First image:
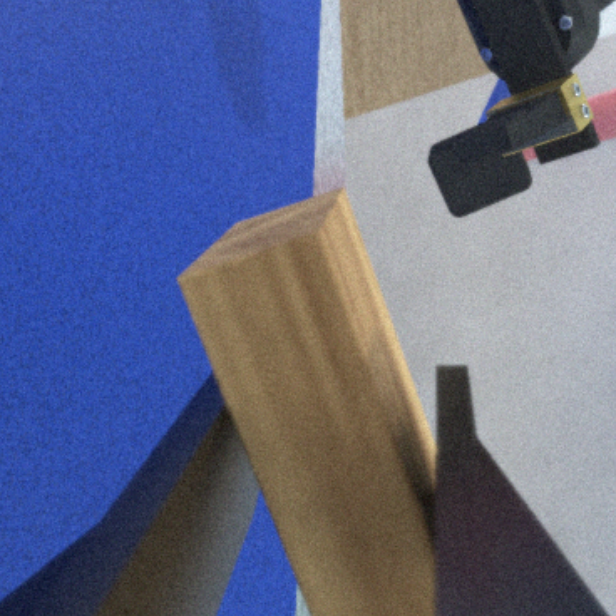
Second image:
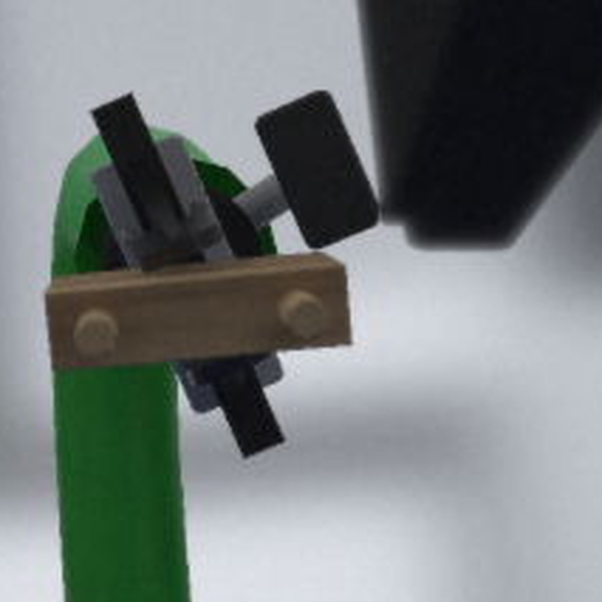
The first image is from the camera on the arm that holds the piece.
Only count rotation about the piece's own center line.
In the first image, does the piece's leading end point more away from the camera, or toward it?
Away
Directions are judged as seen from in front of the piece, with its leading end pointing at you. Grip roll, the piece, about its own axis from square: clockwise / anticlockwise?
Clockwise
